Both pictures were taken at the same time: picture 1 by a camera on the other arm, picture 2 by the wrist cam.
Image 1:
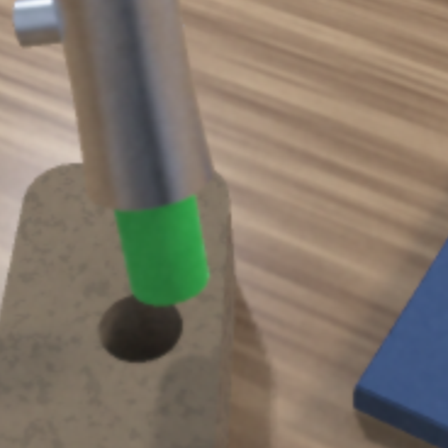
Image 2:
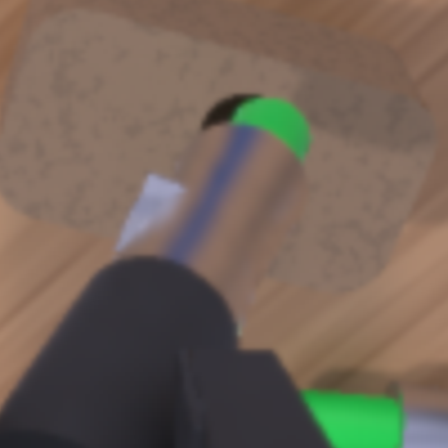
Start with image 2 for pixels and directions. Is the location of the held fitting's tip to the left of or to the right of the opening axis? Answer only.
Right

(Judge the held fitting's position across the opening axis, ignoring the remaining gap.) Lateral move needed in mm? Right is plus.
-4 mm

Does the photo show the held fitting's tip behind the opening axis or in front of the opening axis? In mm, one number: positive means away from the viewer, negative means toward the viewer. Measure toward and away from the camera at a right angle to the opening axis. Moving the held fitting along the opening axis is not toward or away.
-5

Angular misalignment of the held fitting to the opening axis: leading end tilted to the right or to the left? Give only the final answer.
Right

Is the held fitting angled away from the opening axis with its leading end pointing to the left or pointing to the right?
Right
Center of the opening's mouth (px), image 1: (140, 327)
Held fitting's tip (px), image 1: (170, 283)
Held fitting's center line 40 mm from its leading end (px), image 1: (125, 49)
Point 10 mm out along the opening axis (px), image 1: (133, 291)
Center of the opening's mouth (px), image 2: (243, 133)
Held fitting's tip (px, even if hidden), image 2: (271, 133)
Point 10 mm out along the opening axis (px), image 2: (249, 158)
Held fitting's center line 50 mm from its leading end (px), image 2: (181, 287)
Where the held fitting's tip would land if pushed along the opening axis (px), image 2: (261, 100)
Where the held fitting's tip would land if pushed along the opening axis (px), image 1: (177, 332)

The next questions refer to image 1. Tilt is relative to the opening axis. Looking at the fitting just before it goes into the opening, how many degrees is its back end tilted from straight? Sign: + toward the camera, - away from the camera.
-19.7°

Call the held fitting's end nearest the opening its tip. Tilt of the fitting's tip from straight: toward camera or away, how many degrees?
Toward, 19.7°
